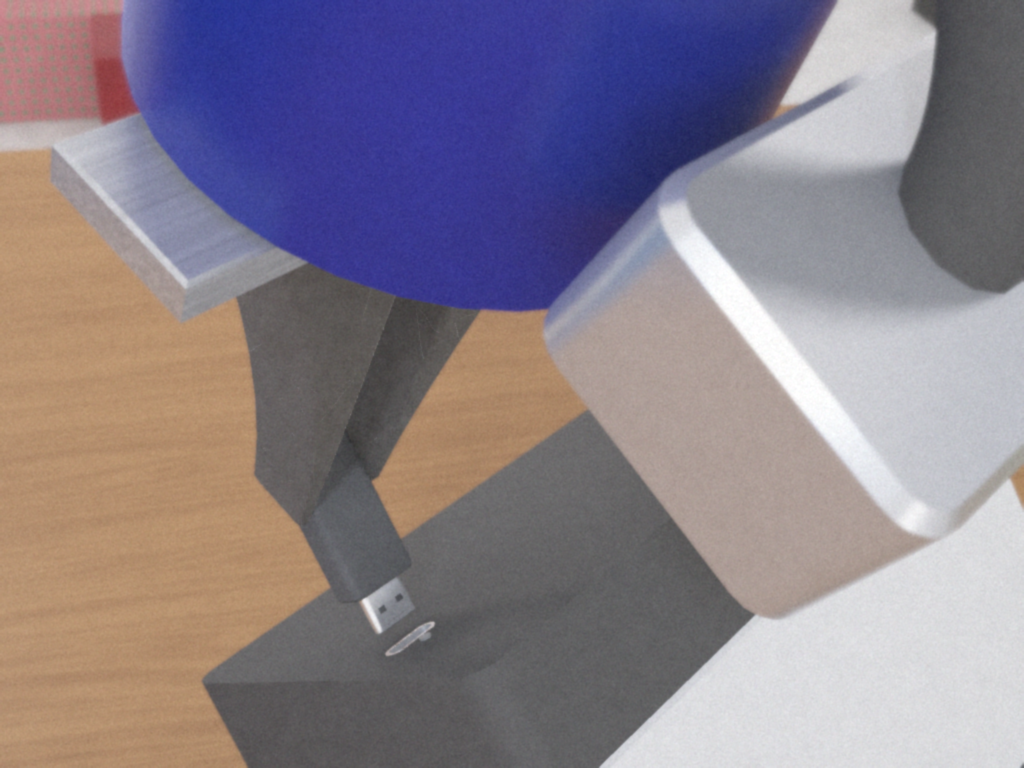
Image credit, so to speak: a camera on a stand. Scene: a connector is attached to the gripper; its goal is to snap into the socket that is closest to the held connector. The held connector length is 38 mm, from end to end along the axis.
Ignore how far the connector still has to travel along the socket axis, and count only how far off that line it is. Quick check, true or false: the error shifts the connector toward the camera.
False
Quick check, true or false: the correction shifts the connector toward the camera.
True
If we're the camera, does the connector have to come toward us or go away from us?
toward us
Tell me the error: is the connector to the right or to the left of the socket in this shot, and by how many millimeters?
To the left, 1 millimeter
